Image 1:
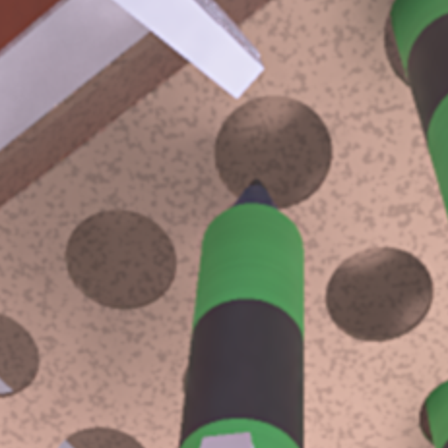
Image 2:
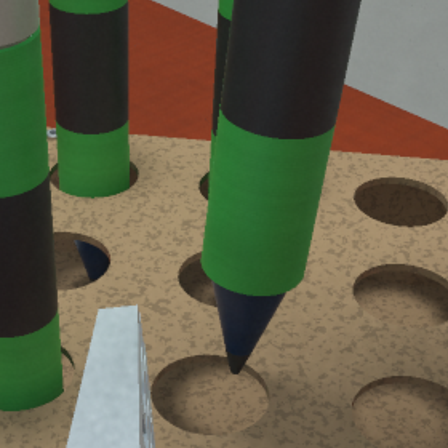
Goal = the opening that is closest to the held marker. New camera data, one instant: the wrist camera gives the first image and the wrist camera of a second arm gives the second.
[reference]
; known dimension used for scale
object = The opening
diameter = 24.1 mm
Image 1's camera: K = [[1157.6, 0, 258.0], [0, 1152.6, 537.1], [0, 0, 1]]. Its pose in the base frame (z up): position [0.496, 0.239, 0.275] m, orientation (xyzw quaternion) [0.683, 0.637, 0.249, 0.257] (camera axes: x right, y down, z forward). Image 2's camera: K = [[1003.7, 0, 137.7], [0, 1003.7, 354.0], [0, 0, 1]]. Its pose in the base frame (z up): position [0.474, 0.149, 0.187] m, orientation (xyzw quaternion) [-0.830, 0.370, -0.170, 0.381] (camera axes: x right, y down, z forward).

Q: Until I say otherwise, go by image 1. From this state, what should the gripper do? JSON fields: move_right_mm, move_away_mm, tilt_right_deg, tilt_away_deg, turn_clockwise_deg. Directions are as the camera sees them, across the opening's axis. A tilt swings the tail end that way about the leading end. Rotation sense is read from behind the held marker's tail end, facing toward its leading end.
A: {"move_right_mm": 3.6, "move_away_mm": -3.0, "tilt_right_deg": 2, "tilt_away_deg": -3, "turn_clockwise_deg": 0}
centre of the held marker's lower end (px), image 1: [256, 182]
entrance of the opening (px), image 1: [273, 154]
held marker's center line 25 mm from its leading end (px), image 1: [252, 247]
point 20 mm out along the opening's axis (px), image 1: [275, 198]
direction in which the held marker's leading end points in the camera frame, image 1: [0.03, -0.70, 0.71]
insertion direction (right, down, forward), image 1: [-0.01, -0.67, 0.74]
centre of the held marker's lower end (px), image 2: [235, 371]
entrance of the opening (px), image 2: [209, 393]
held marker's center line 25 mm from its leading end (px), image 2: [252, 268]
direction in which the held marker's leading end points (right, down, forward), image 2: [-0.06, 0.76, 0.64]
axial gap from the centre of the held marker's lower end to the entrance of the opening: 6 mm
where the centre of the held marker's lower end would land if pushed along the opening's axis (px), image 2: [233, 394]
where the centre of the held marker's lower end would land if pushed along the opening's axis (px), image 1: [256, 169]
